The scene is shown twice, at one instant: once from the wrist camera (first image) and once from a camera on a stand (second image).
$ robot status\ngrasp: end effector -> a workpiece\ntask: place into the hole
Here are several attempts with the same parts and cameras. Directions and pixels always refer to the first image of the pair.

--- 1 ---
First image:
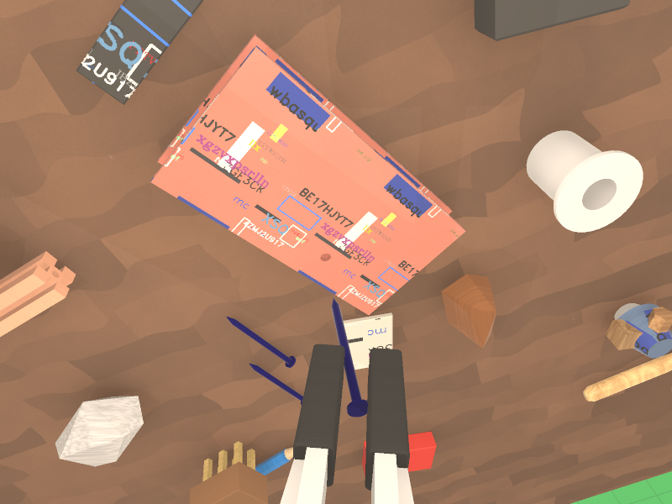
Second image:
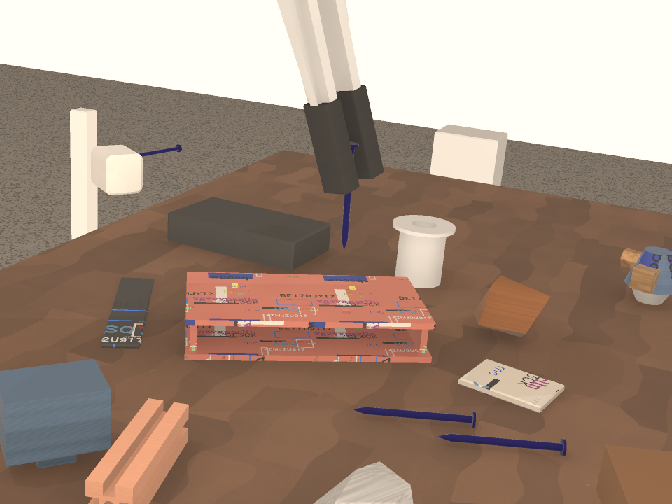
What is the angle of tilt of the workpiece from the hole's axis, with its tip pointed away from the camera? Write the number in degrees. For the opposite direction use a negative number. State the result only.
1
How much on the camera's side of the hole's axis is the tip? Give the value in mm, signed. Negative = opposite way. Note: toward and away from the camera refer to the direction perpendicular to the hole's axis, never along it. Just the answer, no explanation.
3.6

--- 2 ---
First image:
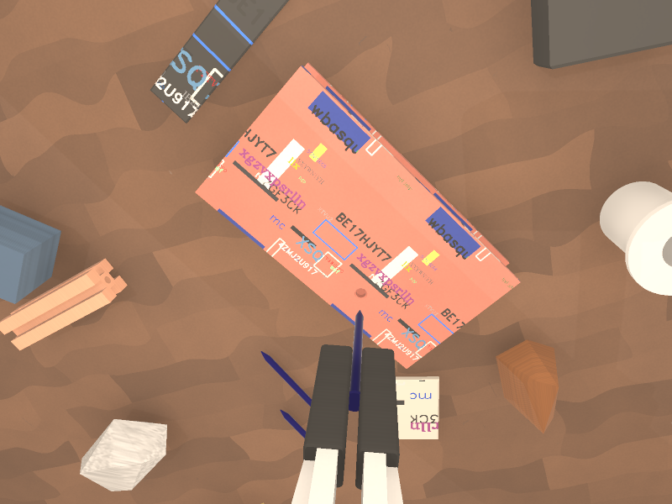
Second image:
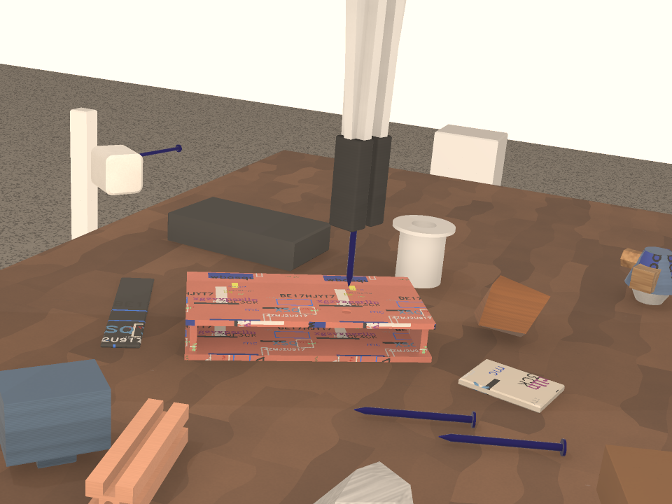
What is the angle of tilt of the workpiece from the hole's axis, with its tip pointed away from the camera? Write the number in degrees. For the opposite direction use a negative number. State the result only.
0
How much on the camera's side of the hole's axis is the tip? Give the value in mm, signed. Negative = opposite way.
0.0

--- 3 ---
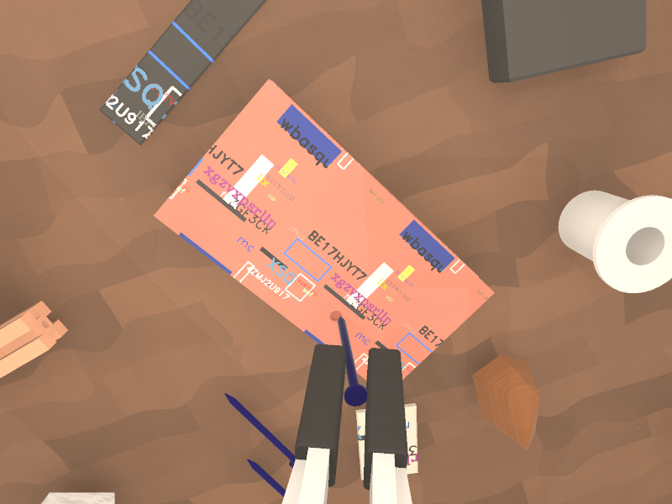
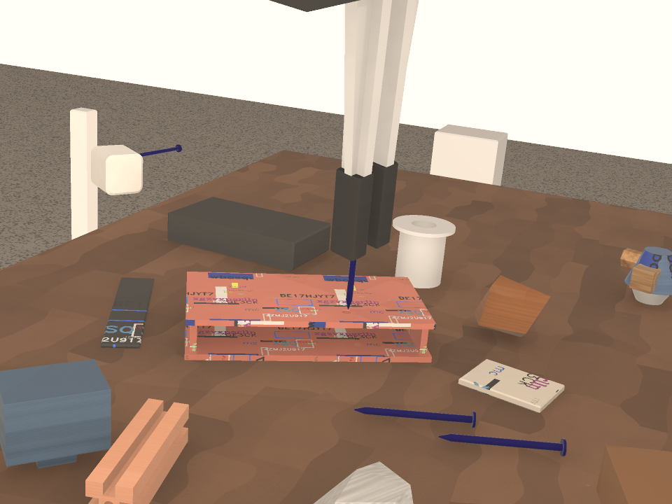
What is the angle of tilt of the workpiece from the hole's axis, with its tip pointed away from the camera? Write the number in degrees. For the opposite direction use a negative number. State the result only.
-1
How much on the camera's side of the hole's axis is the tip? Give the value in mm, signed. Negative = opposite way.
0.1

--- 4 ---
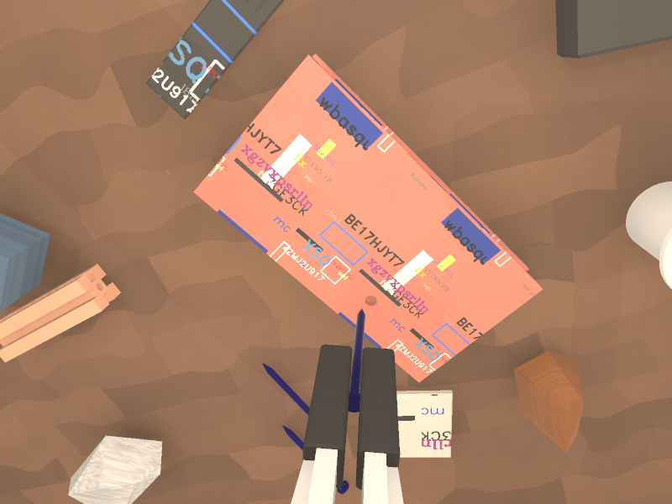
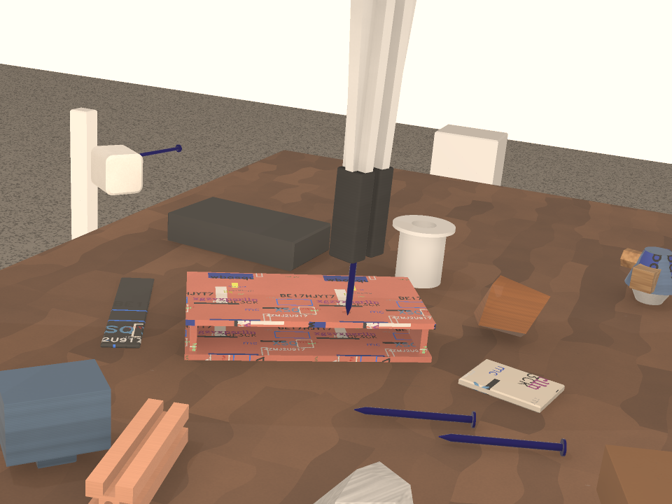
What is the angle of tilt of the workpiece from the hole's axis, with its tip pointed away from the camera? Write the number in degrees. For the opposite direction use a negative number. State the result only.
-2
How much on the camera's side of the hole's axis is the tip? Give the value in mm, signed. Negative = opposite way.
-3.1

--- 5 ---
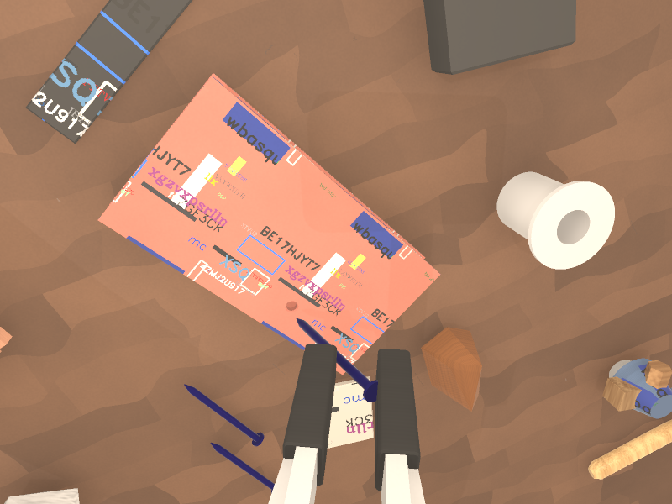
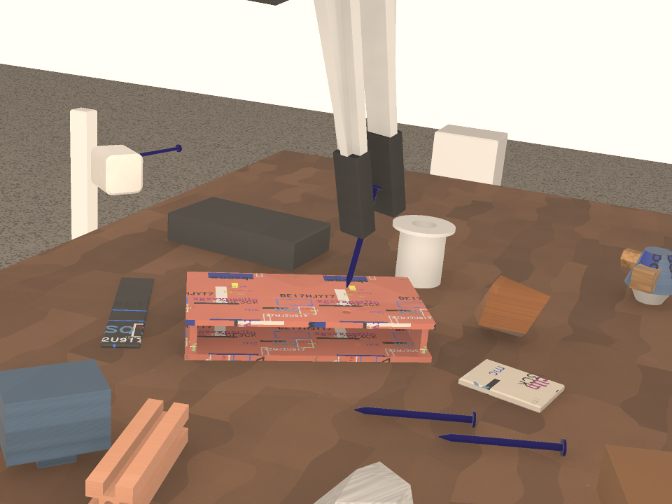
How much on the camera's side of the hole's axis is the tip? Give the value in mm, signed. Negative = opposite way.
1.3
